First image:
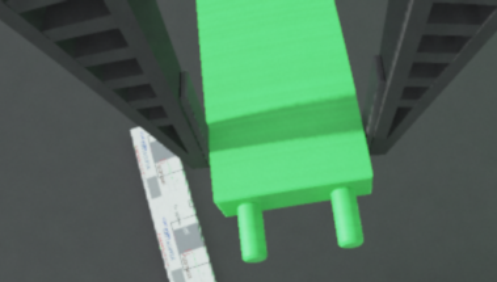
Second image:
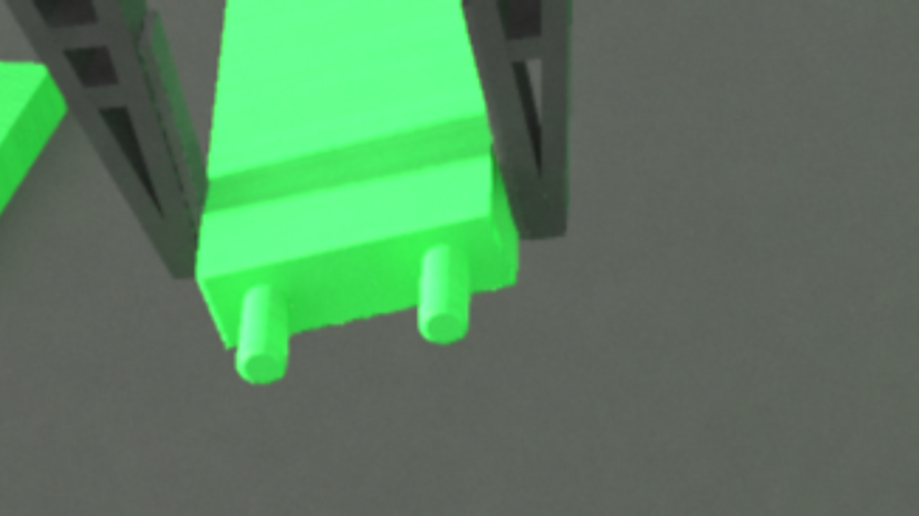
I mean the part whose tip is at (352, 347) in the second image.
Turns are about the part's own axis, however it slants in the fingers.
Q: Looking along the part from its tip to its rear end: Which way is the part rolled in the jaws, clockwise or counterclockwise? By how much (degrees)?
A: counterclockwise, 5°
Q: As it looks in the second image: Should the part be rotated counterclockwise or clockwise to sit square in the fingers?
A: clockwise
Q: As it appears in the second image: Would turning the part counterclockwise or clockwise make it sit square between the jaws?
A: clockwise
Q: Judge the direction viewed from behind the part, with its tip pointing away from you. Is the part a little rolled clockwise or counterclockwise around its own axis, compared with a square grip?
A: clockwise
